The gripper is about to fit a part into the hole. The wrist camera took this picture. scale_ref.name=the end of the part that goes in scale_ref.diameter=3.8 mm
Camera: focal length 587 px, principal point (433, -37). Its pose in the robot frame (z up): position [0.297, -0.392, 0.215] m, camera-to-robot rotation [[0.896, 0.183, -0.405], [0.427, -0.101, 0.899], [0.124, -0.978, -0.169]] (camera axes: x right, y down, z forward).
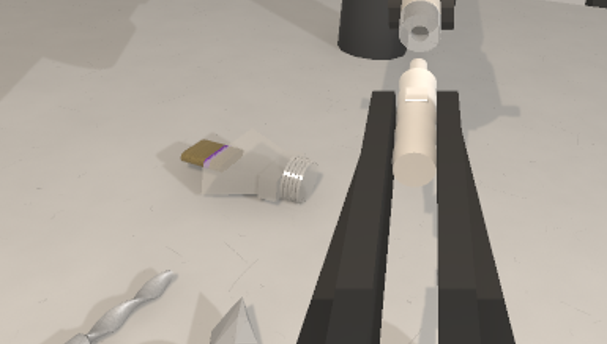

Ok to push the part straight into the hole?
Yes. It's lined up and straight, so slide it straight in.
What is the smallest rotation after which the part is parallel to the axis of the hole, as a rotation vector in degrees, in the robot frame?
[0, 0, 0]
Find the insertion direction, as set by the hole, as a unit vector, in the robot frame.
[-0.44, 0.87, 0.21]
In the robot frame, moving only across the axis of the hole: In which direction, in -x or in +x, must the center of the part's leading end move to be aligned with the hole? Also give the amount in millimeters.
0.0 mm
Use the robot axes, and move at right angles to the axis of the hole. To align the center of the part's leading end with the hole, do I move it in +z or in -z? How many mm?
0.0 mm
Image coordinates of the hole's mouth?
(419, 33)
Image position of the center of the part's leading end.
(418, 65)
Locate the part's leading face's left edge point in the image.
(409, 65)
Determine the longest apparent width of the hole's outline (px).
18
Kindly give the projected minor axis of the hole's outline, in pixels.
16
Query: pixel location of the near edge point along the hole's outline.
(420, 25)
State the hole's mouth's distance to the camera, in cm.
13.8 cm
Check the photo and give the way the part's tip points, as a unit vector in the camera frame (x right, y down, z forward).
[0.00, -0.37, 0.93]
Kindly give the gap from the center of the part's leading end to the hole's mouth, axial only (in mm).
13.9
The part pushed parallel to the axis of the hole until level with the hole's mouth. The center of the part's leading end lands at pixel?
(419, 33)
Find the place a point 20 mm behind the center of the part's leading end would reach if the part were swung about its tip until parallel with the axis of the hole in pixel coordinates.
(416, 124)
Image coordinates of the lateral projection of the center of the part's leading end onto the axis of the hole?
(418, 65)
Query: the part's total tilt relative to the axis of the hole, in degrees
0
